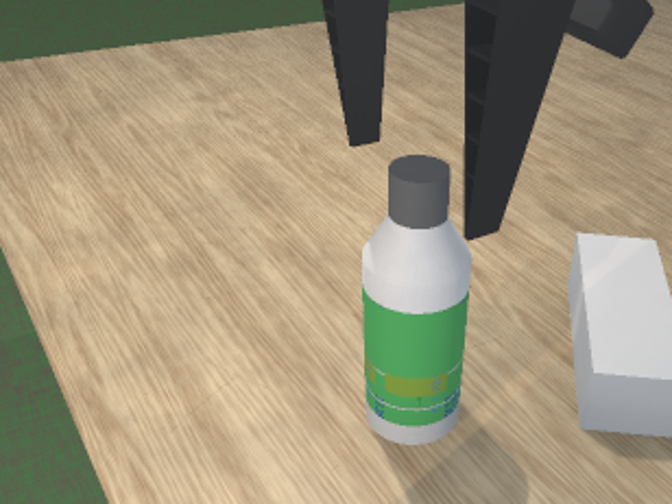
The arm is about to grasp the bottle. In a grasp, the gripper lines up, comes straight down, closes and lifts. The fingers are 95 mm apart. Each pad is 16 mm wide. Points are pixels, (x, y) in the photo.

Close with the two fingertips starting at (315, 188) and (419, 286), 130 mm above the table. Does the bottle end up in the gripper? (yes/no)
no
